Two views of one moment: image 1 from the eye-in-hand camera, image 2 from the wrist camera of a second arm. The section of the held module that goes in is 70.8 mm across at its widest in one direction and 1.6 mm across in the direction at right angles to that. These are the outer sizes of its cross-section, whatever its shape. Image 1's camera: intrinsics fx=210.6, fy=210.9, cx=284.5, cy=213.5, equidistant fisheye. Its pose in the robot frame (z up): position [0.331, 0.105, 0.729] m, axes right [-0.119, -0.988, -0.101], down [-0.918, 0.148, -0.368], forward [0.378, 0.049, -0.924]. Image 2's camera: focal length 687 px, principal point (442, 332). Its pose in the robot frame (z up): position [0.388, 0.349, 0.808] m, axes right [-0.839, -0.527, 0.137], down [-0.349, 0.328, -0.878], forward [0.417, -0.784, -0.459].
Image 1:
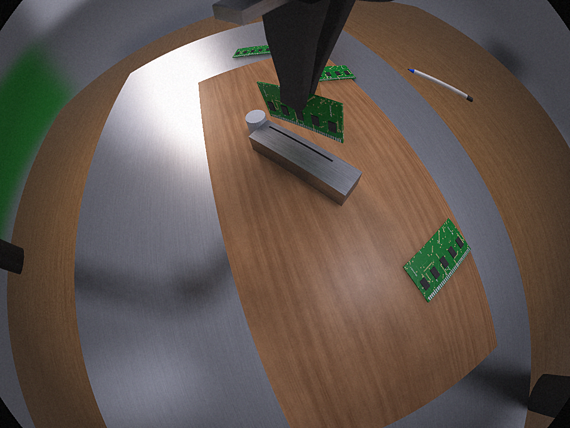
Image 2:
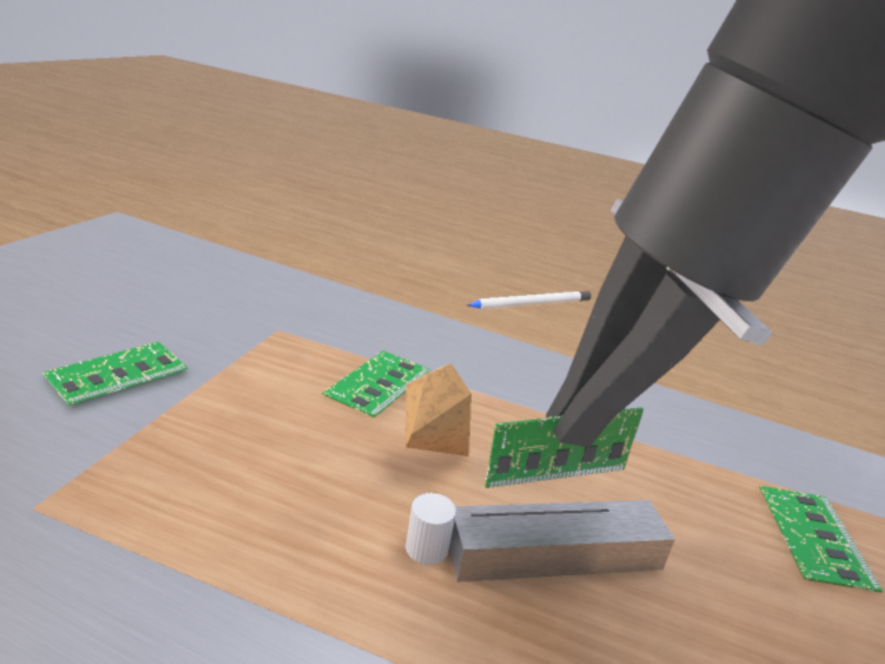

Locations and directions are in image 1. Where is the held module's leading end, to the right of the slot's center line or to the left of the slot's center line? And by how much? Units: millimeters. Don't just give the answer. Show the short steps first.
Lower end at (304, 127), slot at (298, 141)
Gap along the axis ≈ 18.8 mm
Pushed straight in, it lands at (304, 141)
Its miss has a component of 6.1 px to the right
Scale that way ≈ 1.13 px/mm
Offset = 6.1 / 1.13 = 5.4 mm
Answer: Right, 5.4 mm
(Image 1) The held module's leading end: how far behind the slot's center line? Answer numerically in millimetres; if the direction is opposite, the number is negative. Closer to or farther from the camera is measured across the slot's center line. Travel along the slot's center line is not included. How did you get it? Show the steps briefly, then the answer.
Image 1: lower end at (304, 127), slot at (298, 141)
Image 2: lower end at (556, 477), slot at (541, 512)
Let g be the gap along the axis, d the offset away from image 1's camera, and s the offset to the right in image 1
s ≈ 5.4 mm
In image 1 it looks 12.1 mm out along the axis: 0.66 g + 0.75 d - 0.02 s = 12.1
In image 2 it looks 2.3 mm across the axis (right is positive): -0.93 d + 0.37 s = 2.3
Solving: g = 18.9 mm, d = -0.3 mm
Answer: -0.3
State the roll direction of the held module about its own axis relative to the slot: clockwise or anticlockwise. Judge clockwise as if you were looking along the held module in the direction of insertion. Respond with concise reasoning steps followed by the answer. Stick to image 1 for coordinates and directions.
Across its lower end, its midline runs from (272, 115) to (341, 142)
Matched to the slot, that would run from (273, 114) to (340, 144)
So it's rolled about 3° anticlockwise
Answer: Anticlockwise
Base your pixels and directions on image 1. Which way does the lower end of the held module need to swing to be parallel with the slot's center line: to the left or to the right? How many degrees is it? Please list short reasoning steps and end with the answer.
Lower end at (304, 127)
10 mm back along its center line: (302, 118)
If it were straight, that would be at (303, 118)
The difference has a component of 1.7 px to the left
At about 1.29 px/mm, that's 1.7 / 1.29 = 1.3 mm
Its rear end leans asin(1.3 / 10) = 7° that way, so its lower end points to the right
Answer: Left, 7 degrees
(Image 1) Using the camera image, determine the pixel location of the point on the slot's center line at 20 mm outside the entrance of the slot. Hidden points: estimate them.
(297, 126)
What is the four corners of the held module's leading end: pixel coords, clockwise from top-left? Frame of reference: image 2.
(487, 485), (620, 468), (621, 470), (488, 488)
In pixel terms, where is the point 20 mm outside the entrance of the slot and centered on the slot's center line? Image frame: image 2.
(550, 480)
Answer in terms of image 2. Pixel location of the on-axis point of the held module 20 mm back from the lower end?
(563, 447)
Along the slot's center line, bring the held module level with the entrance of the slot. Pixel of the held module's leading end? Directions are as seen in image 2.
(547, 508)
